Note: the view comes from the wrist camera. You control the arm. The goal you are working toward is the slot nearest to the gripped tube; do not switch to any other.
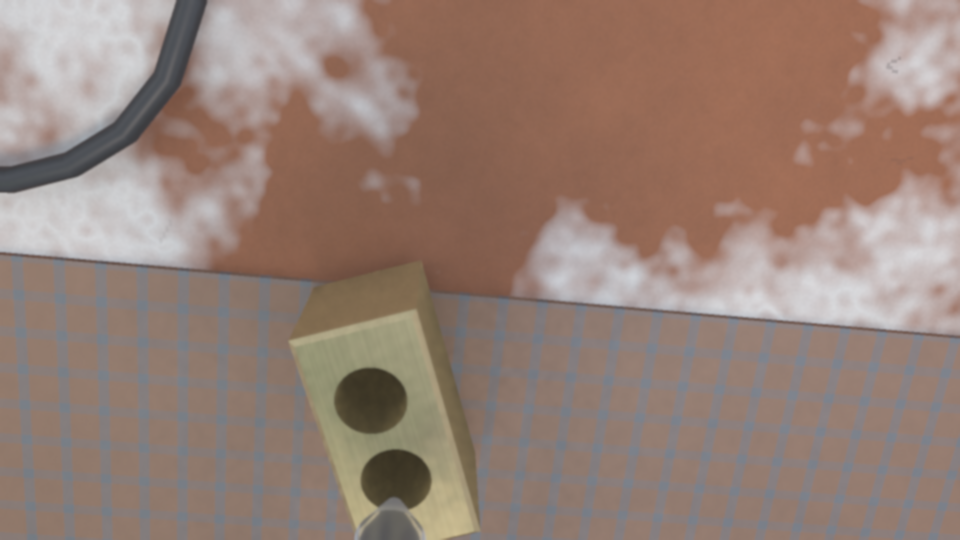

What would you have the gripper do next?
It's lined up and straight, so guide it straight in.
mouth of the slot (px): (396, 480)
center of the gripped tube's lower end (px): (394, 504)
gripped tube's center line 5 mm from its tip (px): (392, 519)
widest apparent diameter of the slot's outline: 71 px
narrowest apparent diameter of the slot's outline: 62 px
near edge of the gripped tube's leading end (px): (394, 497)
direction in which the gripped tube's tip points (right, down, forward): [-0.04, -0.29, 0.95]
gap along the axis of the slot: 10 mm
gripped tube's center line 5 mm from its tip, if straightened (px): (392, 519)
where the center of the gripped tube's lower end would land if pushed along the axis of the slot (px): (396, 479)
